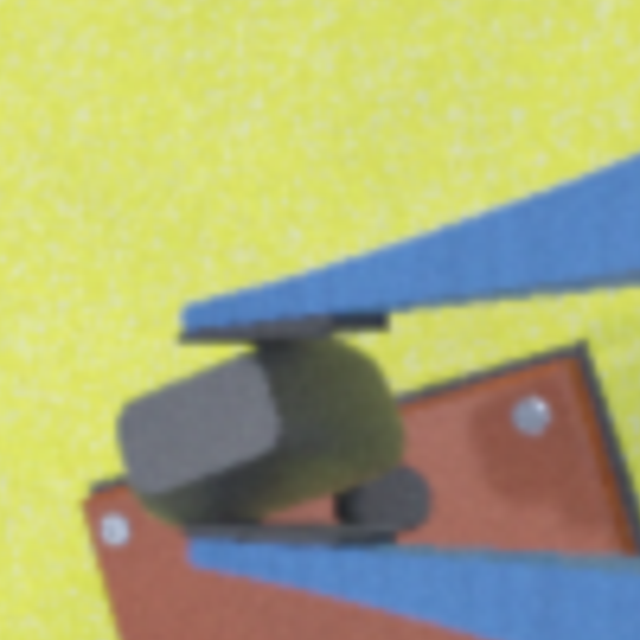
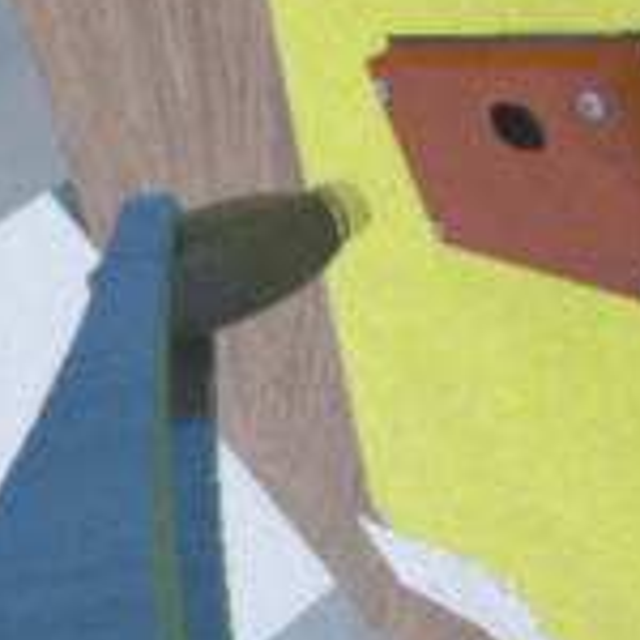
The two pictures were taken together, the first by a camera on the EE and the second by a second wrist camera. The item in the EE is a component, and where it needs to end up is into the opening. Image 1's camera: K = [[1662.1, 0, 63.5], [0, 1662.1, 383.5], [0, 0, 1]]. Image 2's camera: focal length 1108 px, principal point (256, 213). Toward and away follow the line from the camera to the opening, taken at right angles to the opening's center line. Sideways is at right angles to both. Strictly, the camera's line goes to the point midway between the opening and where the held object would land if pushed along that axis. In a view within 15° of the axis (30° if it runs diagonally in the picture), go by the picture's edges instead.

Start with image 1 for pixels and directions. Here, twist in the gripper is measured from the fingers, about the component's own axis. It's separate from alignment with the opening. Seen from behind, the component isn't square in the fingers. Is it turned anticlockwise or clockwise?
anticlockwise

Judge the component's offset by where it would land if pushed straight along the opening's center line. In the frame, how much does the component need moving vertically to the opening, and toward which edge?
7 mm, toward the bottom edge

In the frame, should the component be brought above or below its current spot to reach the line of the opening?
Below

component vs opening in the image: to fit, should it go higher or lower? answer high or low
low

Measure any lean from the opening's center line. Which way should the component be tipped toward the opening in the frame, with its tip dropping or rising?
rising

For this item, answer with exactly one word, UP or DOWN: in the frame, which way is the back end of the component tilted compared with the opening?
UP

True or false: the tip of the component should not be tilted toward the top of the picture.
False

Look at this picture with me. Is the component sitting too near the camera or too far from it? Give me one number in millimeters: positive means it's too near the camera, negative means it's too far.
+12 mm

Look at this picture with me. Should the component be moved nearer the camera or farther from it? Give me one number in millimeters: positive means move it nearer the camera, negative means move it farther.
-12 mm
